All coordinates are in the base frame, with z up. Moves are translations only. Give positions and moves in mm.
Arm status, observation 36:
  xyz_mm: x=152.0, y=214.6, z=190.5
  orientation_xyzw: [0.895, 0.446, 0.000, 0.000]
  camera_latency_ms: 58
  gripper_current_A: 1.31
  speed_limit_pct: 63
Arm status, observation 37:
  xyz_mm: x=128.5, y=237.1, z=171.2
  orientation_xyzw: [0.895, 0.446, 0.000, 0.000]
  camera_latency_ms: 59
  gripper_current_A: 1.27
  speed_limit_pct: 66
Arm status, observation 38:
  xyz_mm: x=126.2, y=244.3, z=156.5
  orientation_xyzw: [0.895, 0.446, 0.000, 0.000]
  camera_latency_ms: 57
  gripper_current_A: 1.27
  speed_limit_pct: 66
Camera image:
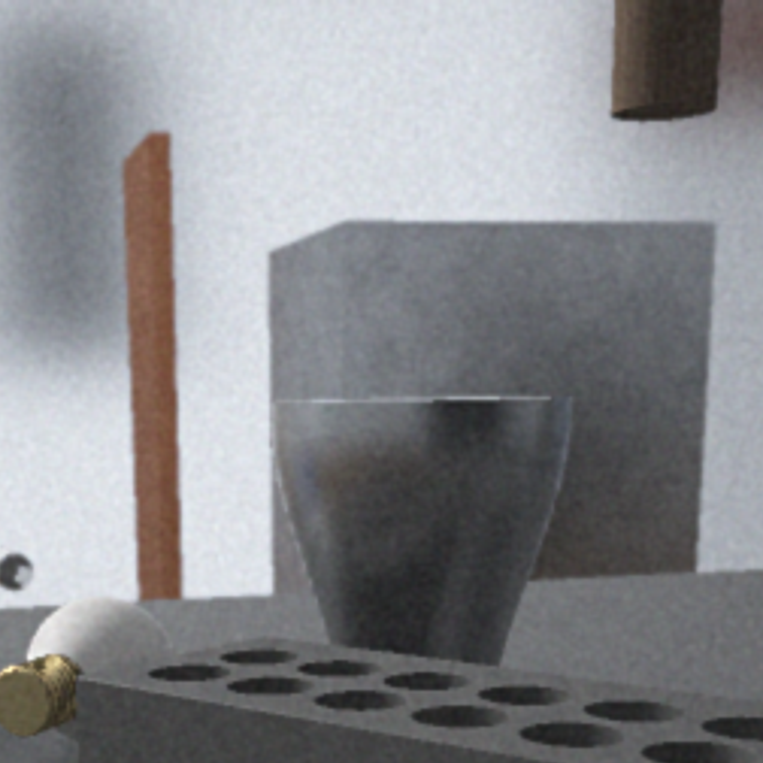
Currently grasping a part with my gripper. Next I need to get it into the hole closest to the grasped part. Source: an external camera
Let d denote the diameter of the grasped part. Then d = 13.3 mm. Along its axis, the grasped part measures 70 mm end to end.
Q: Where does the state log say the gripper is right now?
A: x=126.2, y=244.3, z=156.5

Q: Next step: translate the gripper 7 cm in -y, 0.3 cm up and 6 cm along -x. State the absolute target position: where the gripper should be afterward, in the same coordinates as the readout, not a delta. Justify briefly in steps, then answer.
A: Now at x=126.2, y=244.3, z=156.5
Move by x=-60.0, y=-70.0, z=3.0
x: 126.2 - 60.0 = 66.2
y: 244.3 - 70.0 = 174.3
z: 156.5 + 3.0 = 159.5
Answer: x=66.2, y=174.3, z=159.5

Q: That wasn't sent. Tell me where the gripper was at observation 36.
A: x=152.0, y=214.6, z=190.5
